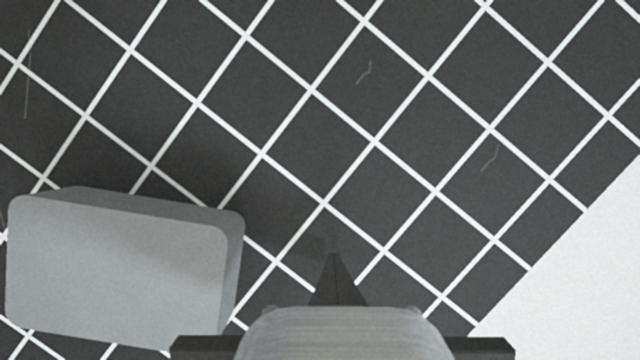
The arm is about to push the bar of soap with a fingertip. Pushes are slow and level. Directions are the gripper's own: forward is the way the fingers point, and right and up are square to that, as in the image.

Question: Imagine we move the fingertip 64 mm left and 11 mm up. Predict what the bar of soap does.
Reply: It slides, and turns counterclockwise by about 10° (seen from above).

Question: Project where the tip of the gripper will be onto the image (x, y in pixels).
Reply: [194, 238]

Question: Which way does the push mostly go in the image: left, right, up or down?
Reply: left

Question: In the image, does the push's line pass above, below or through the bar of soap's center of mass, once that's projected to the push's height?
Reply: Above it

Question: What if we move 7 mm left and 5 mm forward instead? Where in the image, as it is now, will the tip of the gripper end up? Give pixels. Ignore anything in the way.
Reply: [318, 258]
